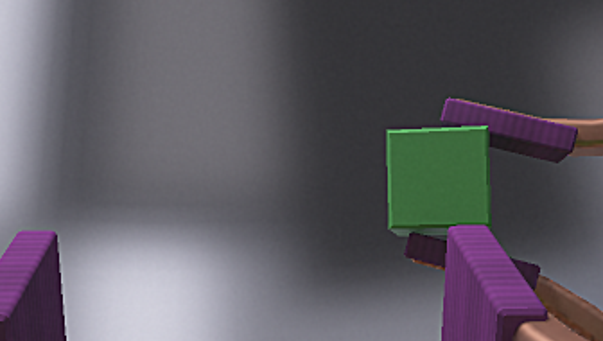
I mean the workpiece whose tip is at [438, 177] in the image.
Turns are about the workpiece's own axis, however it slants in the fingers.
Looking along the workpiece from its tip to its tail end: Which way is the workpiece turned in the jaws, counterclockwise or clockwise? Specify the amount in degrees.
16° counterclockwise
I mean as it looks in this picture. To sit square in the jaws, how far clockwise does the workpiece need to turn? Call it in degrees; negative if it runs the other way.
16
